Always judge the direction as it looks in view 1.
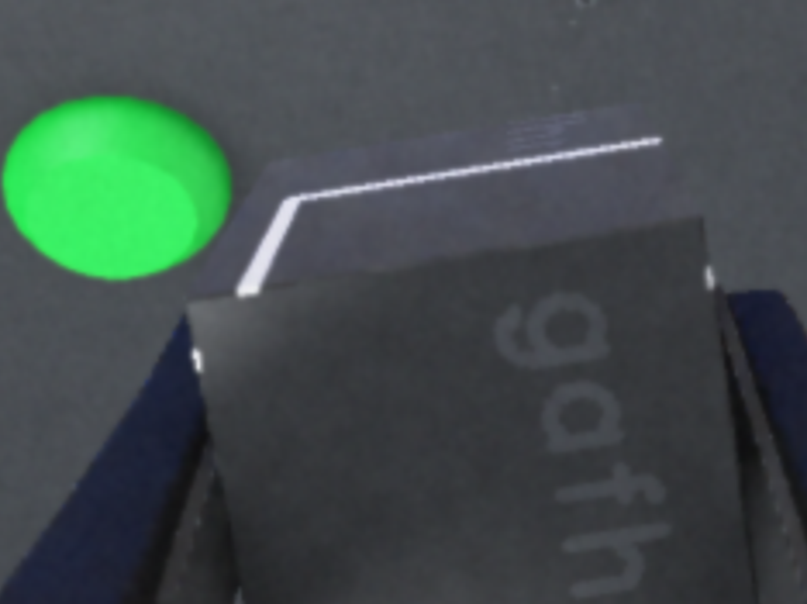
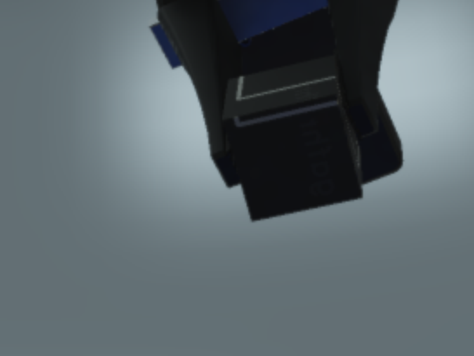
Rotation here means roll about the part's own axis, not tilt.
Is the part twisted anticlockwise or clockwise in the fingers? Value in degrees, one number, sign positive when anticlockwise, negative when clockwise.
9
